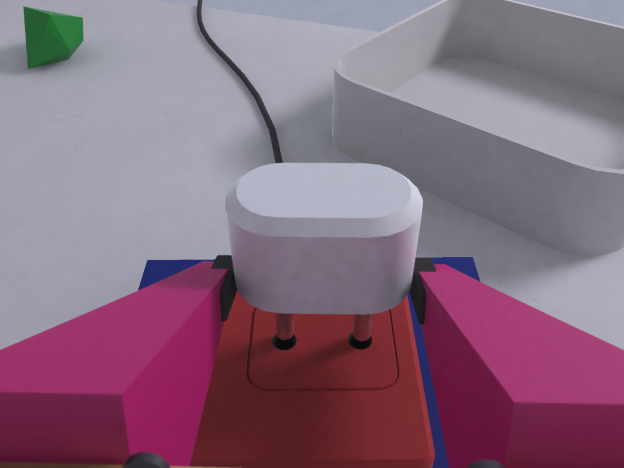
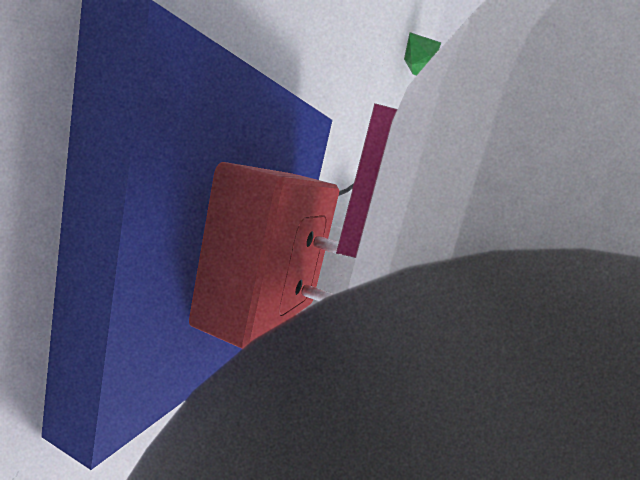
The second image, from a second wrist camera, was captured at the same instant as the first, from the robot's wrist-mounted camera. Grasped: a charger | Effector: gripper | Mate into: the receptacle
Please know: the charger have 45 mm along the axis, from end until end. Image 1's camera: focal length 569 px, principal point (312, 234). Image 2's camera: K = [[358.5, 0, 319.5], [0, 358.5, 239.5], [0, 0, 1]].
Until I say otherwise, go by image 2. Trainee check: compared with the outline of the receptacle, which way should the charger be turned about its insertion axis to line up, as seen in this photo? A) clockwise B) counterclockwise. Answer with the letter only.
B
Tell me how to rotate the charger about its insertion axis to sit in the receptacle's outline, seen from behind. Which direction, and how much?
Counterclockwise, 2 degrees
